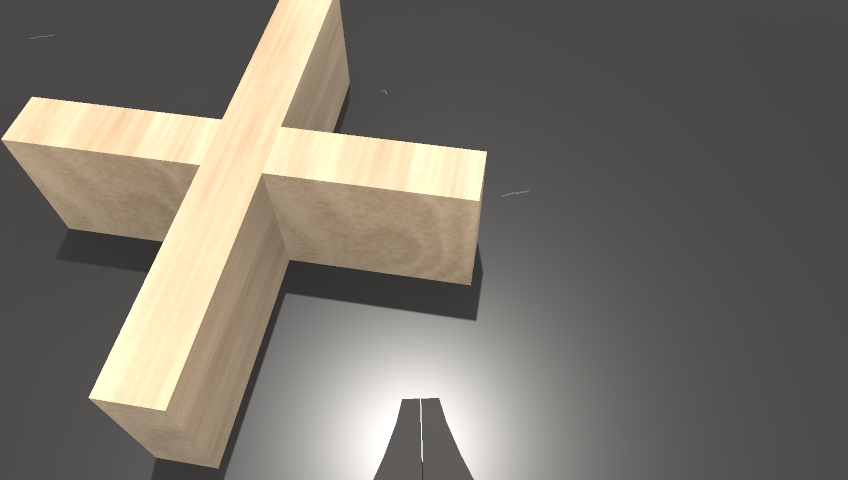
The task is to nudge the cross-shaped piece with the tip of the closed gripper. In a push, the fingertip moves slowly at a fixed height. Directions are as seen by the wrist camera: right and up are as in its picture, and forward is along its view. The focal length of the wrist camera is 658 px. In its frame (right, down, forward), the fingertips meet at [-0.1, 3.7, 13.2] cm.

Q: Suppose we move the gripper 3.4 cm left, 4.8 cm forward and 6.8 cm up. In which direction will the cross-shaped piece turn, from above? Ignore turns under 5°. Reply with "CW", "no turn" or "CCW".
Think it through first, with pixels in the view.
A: The push goes from [421, 424] to [298, 126].
In the view, it goes mostly up.
The center of mass is at [257, 193]. Projected to the push's height, it's at [258, 197].
The push's line passes right of the center of mass.
Pushing up, right of the center of mass, turns it counterclockwise.
Answer: CCW
